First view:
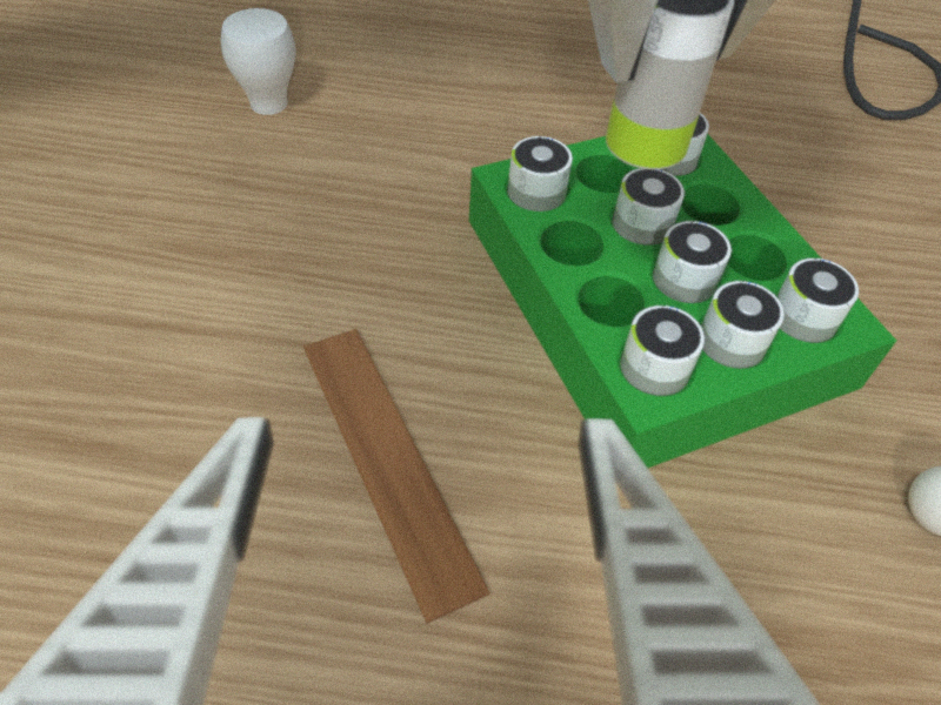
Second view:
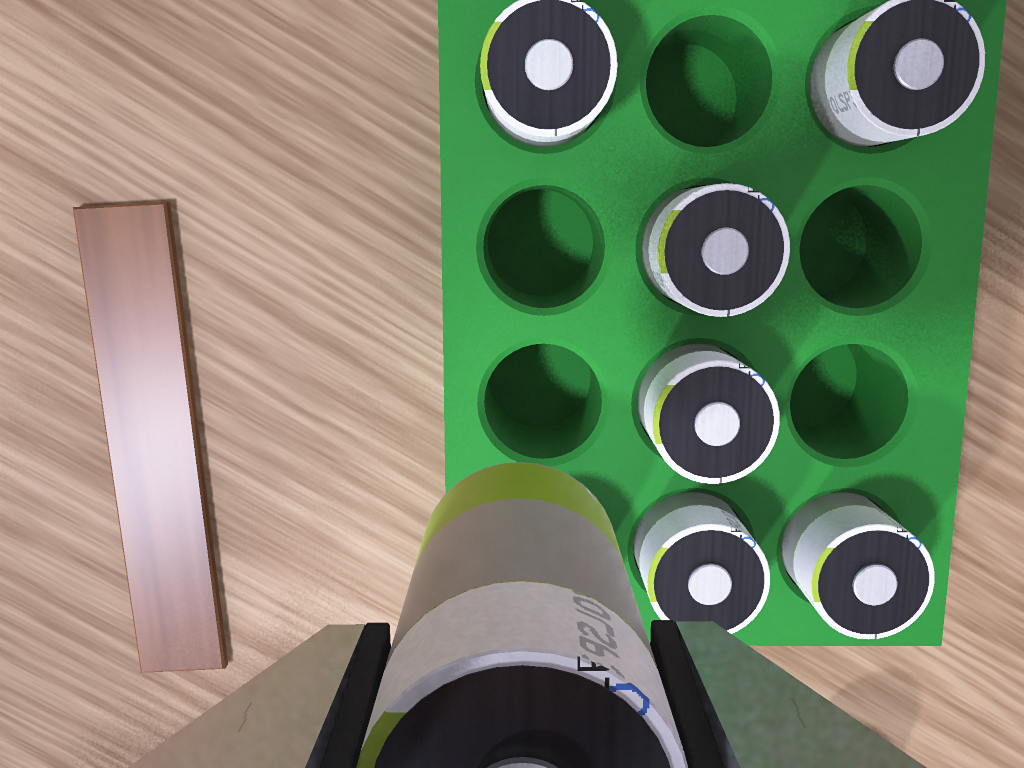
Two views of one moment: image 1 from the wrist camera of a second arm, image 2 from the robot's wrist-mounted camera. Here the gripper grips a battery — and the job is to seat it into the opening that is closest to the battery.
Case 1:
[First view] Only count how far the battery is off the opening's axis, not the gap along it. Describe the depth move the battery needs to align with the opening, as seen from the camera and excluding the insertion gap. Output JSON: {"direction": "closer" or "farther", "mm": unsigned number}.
{"direction": "farther", "mm": 6.1}
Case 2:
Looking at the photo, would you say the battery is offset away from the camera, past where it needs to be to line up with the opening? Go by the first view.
No
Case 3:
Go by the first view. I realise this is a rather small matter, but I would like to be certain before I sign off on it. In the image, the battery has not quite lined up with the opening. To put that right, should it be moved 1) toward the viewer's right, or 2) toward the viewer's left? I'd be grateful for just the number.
1
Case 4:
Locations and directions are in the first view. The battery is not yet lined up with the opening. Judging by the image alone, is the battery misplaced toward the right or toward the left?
Toward the left
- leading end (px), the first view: (646, 143)
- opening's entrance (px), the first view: (612, 298)
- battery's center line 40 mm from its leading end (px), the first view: (676, 26)
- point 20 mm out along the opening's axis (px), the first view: (621, 263)
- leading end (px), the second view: (519, 555)
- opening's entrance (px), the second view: (543, 403)
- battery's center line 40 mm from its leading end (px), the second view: (521, 731)
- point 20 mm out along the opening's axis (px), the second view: (546, 424)
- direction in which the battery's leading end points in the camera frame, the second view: [0.00, -0.18, 0.98]
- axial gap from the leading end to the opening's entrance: 80.3 mm
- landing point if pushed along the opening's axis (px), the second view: (517, 416)
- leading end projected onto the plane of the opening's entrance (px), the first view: (603, 307)
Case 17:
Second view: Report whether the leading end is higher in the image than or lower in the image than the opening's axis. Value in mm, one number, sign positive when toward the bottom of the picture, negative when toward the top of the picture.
3.1
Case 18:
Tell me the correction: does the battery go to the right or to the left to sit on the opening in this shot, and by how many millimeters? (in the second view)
To the right, 5.7 millimeters
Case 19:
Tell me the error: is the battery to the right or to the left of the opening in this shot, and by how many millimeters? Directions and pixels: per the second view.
To the left, 5.7 millimeters
